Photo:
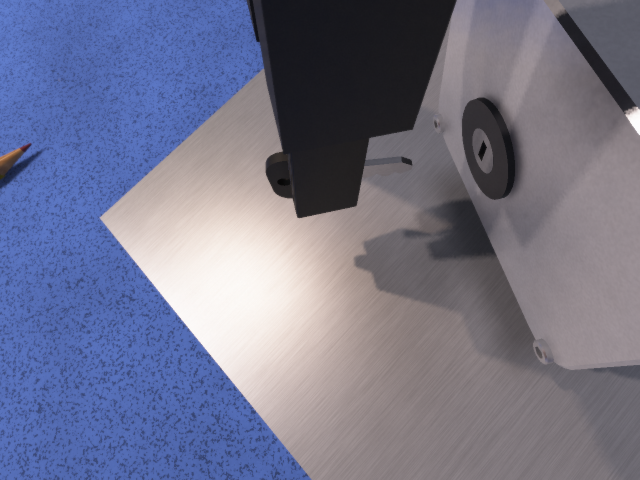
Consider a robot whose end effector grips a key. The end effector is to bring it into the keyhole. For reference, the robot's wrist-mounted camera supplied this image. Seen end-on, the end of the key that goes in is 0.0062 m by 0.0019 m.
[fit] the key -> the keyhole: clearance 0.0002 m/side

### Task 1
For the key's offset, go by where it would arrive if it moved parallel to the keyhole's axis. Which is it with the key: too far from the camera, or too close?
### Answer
Too far from the camera, 1.3 mm.
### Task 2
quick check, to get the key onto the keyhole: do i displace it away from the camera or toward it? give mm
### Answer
toward the camera, 1.3 mm
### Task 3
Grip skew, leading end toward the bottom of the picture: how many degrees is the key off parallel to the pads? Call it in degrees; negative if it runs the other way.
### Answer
11
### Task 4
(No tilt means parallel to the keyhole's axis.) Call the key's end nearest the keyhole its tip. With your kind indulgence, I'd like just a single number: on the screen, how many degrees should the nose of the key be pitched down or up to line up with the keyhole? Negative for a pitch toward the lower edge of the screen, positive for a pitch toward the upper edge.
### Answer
+11°
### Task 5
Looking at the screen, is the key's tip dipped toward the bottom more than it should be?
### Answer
Yes
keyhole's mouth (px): (482, 151)
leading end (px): (411, 164)
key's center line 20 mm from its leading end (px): (338, 172)
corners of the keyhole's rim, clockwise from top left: (483, 140), (487, 147), (481, 161), (478, 154)
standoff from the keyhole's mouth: 18.4 mm
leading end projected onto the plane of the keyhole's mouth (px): (478, 144)
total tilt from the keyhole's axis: 12°
